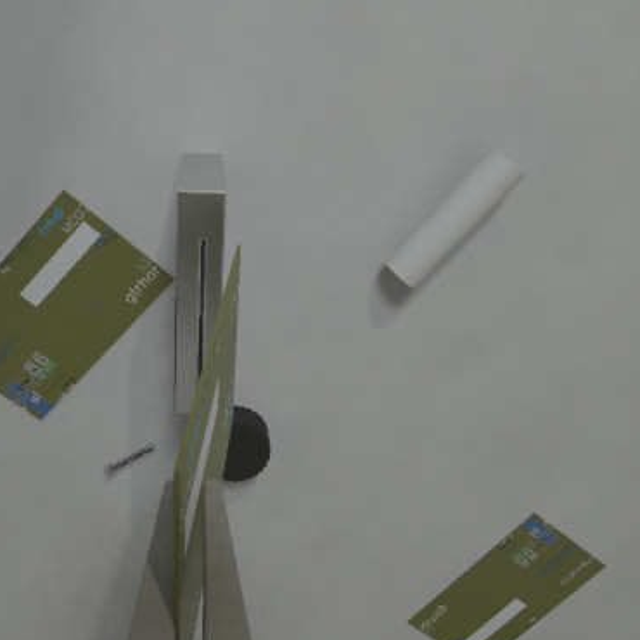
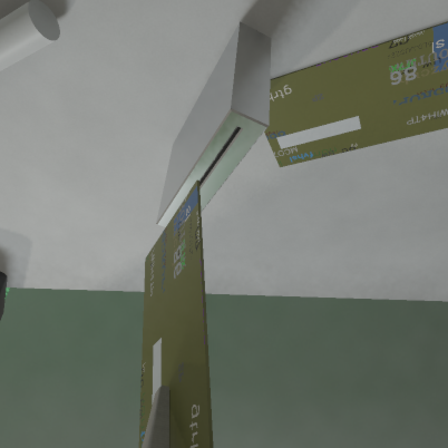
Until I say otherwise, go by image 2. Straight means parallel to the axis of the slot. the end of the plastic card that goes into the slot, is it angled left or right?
left
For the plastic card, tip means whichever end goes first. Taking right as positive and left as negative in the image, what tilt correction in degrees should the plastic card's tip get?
9°
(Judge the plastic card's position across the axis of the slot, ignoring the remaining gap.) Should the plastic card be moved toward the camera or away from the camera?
toward the camera
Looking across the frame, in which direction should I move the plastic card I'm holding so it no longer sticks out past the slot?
To the right.
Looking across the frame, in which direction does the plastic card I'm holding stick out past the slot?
To the left.
